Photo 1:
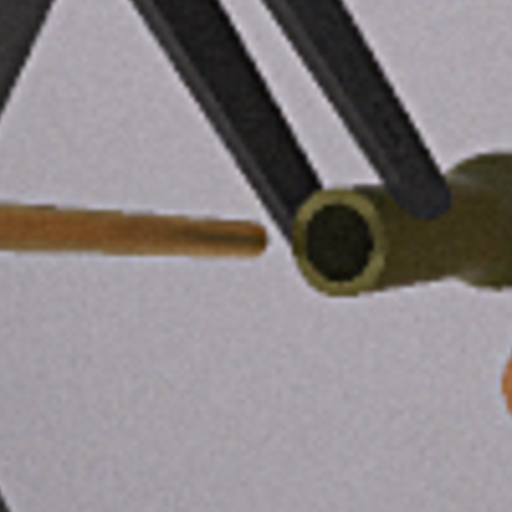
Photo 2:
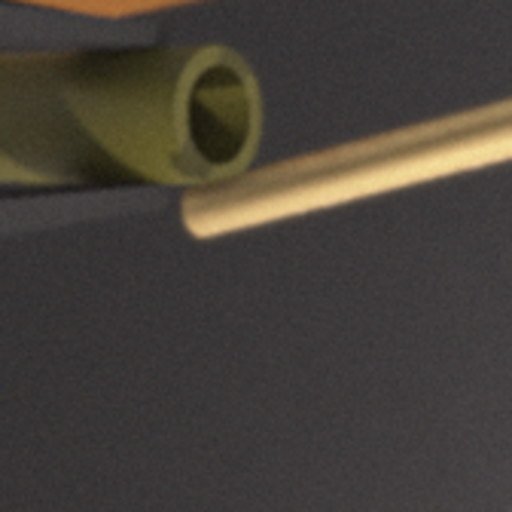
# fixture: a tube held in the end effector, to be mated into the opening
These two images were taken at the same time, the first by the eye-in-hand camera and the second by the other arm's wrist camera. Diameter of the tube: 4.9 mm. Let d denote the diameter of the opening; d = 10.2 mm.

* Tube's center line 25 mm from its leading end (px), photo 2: [431, 148]
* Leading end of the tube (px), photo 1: [250, 240]
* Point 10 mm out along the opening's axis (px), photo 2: [303, 113]

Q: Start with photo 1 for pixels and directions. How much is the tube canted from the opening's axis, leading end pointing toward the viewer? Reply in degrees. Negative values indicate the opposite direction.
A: -14
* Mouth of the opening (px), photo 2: [220, 114]
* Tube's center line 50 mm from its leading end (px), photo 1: [77, 230]
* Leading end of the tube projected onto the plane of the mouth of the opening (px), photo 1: [262, 238]

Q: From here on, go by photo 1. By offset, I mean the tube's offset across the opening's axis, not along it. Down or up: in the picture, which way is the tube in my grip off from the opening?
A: up
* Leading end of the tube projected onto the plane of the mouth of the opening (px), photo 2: [175, 210]

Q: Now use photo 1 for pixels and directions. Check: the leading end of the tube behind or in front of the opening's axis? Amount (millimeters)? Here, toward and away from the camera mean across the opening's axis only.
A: Behind, 11 mm
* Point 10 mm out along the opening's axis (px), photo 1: [294, 248]
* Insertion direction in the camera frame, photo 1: [0.61, -0.05, 0.79]

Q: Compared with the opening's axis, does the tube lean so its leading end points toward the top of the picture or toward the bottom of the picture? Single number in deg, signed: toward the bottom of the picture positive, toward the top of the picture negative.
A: +4
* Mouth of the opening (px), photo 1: [337, 242]
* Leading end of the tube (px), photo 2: [198, 211]

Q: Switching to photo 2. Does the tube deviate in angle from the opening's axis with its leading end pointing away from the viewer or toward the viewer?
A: Toward
